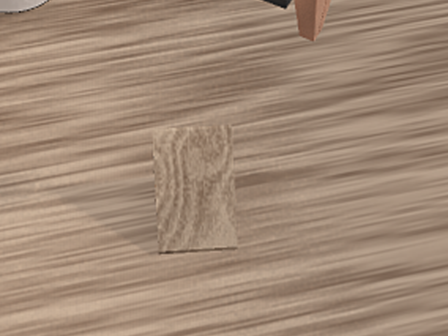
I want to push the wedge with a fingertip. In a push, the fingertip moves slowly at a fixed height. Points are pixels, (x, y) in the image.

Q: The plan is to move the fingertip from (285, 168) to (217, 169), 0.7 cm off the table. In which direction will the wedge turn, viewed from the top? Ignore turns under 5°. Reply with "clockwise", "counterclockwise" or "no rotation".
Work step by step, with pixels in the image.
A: In the image, it goes mostly left.
The center of mass is at (193, 185). Projected to the push's height, it's at (193, 193).
The push's line passes above the center of mass.
Pushing left, above the center of mass, turns it counterclockwise.
Answer: counterclockwise
